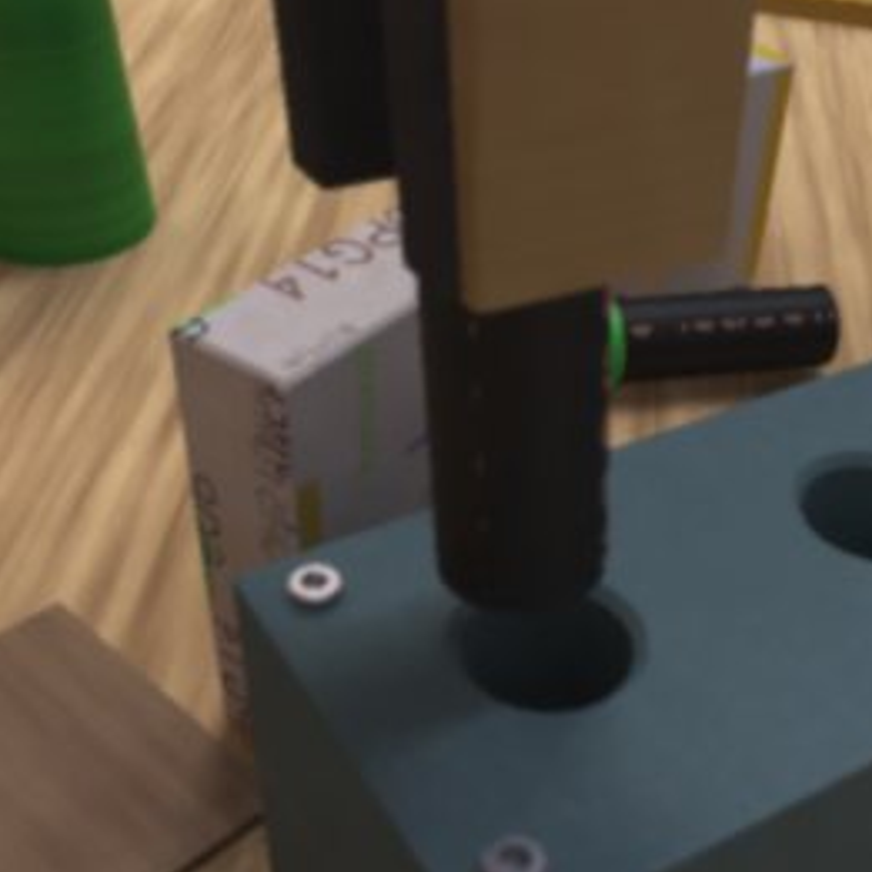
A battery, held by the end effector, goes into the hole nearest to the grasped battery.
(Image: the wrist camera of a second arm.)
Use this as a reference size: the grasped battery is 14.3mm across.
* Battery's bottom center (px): (521, 564)
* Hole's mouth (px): (548, 638)
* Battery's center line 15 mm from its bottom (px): (517, 408)
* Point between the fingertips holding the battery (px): (499, 201)
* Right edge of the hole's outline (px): (636, 644)
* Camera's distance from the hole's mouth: 11.8 cm
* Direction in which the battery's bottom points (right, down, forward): [-0.01, 0.80, 0.60]
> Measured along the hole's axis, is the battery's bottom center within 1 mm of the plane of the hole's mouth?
No
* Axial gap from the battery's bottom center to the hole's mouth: 7 mm
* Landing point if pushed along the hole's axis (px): (518, 620)
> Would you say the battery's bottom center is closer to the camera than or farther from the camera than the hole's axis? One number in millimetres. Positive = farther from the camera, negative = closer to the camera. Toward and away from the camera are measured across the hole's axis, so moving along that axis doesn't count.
2
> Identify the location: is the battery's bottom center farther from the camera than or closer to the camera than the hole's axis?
Farther
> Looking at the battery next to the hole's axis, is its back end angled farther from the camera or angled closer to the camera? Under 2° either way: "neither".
Farther
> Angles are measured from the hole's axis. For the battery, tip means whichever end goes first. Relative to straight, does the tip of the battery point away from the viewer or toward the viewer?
toward
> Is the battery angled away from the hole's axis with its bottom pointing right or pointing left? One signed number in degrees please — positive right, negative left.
4
